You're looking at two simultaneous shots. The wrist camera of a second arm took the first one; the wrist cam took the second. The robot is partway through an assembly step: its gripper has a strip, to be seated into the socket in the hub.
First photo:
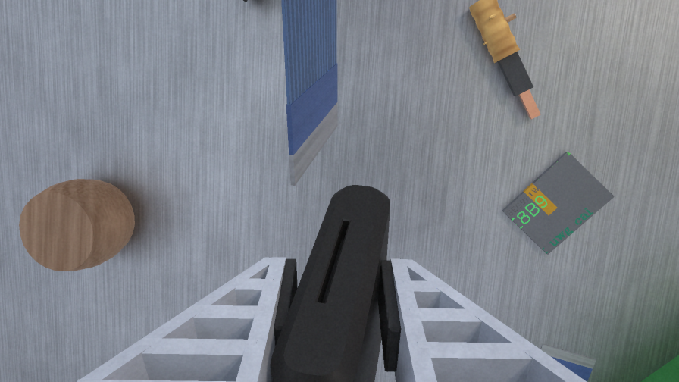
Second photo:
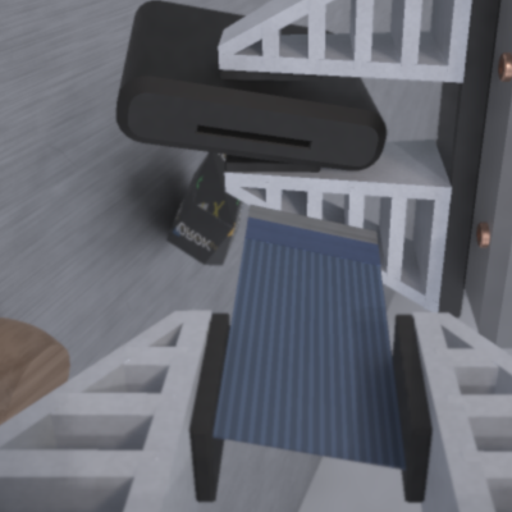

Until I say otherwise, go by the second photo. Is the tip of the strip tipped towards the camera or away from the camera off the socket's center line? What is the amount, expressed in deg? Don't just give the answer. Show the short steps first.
If it were straight, the strip would be seen about 33° from end-on
It's seen about 31° from end-on
Its back end leans 33 - 31 = 2° towards the camera, so its tip points away from the camera
=> Away, 2 degrees
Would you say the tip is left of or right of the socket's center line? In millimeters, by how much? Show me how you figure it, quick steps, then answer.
Tip at (313, 219), socket at (254, 137)
Gap along the axis ≈ 28.4 mm
Pushed straight in, it lands at (293, 143)
Its miss has a component of 36.3 px right
Scale that way ≈ 5.15 px/mm
Offset = 36.3 / 5.15 = 7.0 mm
=> Right, 7.0 mm
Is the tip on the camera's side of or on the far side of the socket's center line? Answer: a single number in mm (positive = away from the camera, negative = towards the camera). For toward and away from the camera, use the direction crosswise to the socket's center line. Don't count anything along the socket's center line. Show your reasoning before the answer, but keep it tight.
The second photo: tip at (313, 219), socket at (254, 137)
The first photo: tip at (317, 151), socket at (334, 256)
Let g be the gap along the axis, d the offset away from the second photo's camera, and s the offset to the right in the second photo
s ≈ 7.0 mm
In the second photo it looks 14.7 mm out along the axis: 0.44 g + 0.9 d - 0.05 s = 14.7
In the first photo it looks 14.7 mm out along the axis: 0.7 g - 0.1 d - 0.7 s = 14.7
Solving: g = 28.4 mm, d = 2.8 mm
=> 2.8
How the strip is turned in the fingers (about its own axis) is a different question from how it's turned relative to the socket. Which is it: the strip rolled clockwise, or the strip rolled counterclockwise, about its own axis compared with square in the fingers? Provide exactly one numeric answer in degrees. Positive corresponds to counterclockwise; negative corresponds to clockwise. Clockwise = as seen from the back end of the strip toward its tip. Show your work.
Across its tip, its midline runs from (252, 206) to (373, 232)
Square in the fingers, that would run from (250, 218) to (376, 219)
So it's rolled about 13° clockwise
=> -13
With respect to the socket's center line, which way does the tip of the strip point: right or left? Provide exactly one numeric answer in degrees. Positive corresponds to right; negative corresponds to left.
8
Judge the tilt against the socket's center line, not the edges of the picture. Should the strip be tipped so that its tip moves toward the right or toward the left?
Its tip should move toward the left.
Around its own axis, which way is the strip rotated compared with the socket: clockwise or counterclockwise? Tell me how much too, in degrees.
Clockwise, 1 degree
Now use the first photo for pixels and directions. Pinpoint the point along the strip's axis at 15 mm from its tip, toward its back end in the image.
(314, 40)
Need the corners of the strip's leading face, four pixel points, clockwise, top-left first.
(333, 126), (336, 126), (295, 184), (291, 183)
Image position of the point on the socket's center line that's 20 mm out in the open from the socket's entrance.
(332, 170)
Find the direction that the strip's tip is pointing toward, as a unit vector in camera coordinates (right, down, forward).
[0.00, 0.88, 0.48]
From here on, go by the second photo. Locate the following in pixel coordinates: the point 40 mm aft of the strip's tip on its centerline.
(311, 394)
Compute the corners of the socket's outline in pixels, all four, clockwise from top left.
(197, 126), (310, 142), (308, 148), (196, 132)
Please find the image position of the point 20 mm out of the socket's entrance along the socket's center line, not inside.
(263, 188)
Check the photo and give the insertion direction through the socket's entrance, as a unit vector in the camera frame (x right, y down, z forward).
[-0.16, -0.50, 0.85]
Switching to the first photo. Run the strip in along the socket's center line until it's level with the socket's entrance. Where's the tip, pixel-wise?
(324, 286)
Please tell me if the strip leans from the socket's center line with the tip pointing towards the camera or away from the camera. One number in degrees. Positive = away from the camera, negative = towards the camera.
-8
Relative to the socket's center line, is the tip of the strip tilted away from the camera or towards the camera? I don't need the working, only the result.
Towards
